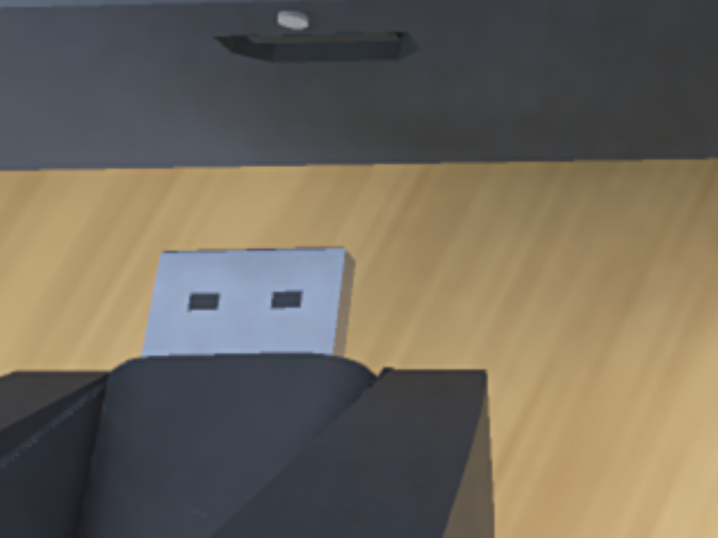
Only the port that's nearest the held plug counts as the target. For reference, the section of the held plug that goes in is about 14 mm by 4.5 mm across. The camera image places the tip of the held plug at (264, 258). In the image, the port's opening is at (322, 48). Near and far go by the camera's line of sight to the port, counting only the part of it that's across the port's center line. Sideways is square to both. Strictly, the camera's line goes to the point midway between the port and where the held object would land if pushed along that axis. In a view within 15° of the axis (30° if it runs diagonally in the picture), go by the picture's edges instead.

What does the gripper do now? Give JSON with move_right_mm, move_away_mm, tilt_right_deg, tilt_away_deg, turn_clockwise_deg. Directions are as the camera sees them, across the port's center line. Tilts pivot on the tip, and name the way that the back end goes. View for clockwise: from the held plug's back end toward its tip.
{"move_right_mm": 2.2, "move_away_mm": -11.2, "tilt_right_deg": 1, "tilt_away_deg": 6, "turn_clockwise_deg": -4}
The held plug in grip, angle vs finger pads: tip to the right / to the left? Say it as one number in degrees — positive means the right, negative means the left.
-1
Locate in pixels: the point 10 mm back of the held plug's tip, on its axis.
(245, 383)
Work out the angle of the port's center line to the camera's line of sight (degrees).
67°
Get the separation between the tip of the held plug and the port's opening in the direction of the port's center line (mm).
13.7 mm
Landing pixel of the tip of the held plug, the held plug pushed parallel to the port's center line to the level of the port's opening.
(285, 96)
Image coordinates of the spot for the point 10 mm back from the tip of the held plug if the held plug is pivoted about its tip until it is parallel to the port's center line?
(247, 386)
